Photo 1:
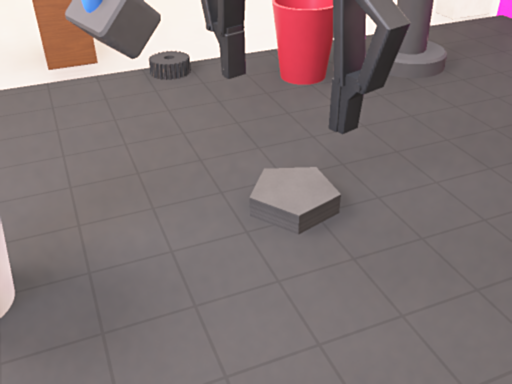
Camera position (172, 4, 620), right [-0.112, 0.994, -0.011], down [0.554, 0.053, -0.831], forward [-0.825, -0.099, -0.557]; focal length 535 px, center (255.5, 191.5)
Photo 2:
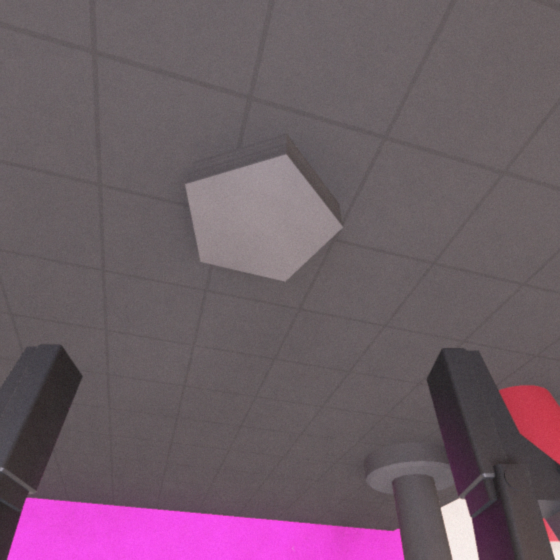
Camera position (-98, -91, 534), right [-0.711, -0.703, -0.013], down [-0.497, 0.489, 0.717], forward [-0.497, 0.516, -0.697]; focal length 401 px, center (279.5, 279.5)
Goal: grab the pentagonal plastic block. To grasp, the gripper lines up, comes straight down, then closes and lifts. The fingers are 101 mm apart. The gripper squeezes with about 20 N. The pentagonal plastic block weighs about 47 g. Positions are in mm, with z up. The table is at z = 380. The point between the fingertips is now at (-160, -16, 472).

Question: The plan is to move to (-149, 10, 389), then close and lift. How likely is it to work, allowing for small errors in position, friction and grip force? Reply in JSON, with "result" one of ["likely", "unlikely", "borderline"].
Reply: {"result": "unlikely"}
